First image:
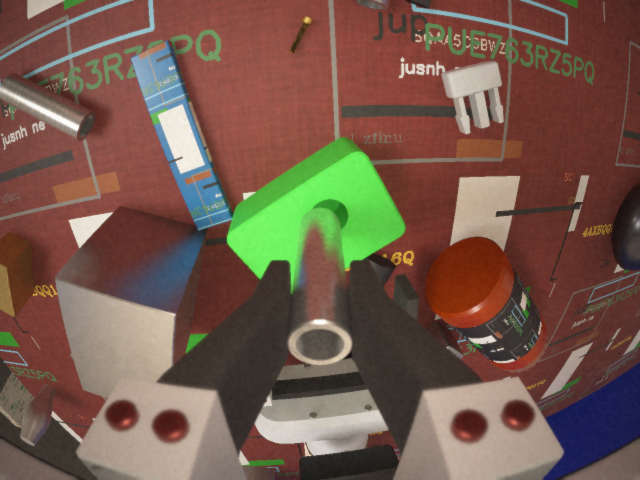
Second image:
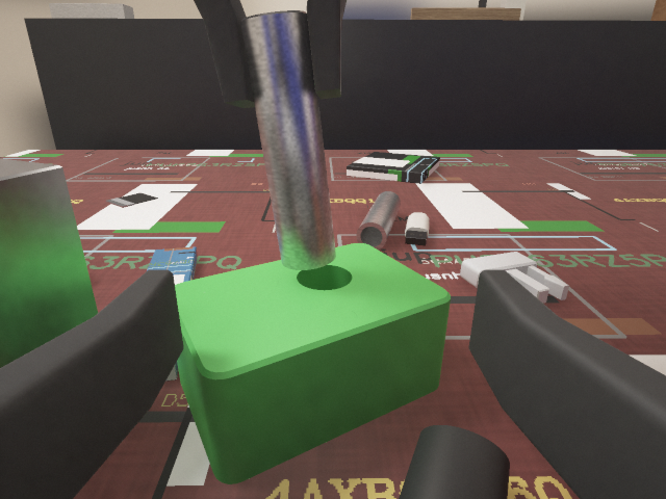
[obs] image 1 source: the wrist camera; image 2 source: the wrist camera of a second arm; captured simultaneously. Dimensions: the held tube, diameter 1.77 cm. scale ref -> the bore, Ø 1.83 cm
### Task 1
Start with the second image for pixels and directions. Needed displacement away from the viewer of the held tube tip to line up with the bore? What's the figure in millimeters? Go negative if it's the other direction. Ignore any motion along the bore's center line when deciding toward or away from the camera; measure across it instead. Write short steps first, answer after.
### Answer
The second image: tip at (308, 257), bore at (324, 276)
The first image: tip at (319, 226), bore at (328, 217)
Let g be the gap along the axis, d the offset away from the second image's camera, and s the offset to the right in the second image
s ≈ -5.0 mm
In the second image it looks 6.0 mm out along the axis: 0.89 g + 0.46 d + 0.01 s = 6.0
In the first image it looks 2.3 mm out along the axis: 0.45 g - 0.87 d + 0.21 s = 2.3
Solving: g = 6.9 mm, d = -0.3 mm
=> +0.3
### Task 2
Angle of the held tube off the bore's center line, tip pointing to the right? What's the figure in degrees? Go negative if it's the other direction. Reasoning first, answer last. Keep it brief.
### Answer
Tip at (308, 257)
50 mm back along its center line: (285, 94)
If it were straight, that would be at (306, 93)
The difference has a component of 20.9 px to the left
At about 3.63 px/mm, that's 20.9 / 3.63 = 5.8 mm
Its tail end leans asin(5.8 / 50) = 7° that way, so its tip points to the right
=> +7
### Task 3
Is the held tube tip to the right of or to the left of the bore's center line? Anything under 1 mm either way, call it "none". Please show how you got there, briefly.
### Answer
Tip at (308, 257), bore at (324, 276)
Gap along the axis ≈ 7.0 mm
Pushed straight in, it lands at (309, 277)
Its miss has a component of 15.2 px to the left
Scale that way ≈ 3.04 px/mm
Offset = 15.2 / 3.04 = 5.0 mm
=> Left
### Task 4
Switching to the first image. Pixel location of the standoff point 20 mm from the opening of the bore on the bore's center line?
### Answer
(335, 238)
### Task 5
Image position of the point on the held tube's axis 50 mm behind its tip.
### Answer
(319, 299)
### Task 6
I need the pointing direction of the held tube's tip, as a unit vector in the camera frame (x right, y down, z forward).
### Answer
[0.00, -0.49, 0.87]
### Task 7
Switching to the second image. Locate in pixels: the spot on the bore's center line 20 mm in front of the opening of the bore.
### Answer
(324, 219)
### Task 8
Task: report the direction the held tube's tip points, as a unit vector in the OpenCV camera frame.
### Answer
[0.11, 0.92, 0.38]
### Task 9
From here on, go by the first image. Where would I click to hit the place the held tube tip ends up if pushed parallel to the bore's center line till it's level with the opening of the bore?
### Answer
(318, 219)
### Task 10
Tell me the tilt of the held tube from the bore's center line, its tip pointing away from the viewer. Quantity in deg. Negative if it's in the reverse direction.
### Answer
+2
